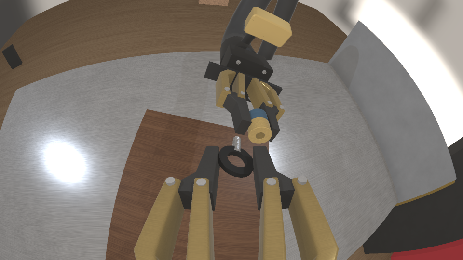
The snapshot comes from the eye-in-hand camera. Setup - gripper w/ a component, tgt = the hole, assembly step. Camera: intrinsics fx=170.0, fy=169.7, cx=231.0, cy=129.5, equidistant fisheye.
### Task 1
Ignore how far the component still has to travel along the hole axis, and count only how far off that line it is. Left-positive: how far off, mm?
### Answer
17.7 mm
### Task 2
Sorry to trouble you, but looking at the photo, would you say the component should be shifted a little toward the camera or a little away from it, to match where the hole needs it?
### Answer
away
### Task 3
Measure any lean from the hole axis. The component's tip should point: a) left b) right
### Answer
a
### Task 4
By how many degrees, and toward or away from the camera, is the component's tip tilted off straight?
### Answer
10 degrees, away from the camera.
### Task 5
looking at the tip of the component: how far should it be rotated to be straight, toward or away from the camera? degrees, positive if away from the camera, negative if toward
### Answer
-10°
